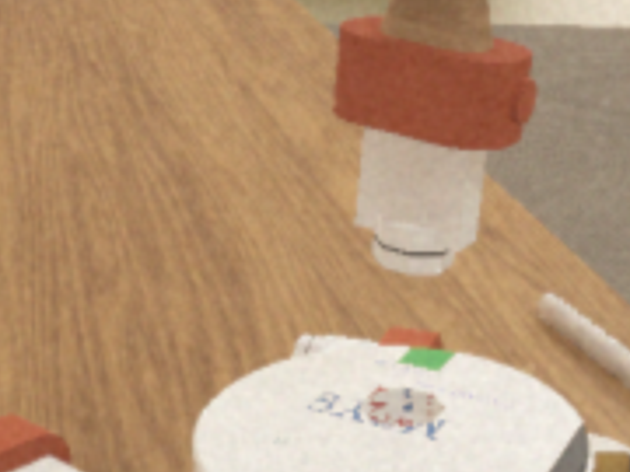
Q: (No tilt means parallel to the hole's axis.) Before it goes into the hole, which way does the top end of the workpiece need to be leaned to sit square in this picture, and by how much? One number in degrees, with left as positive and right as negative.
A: 3°
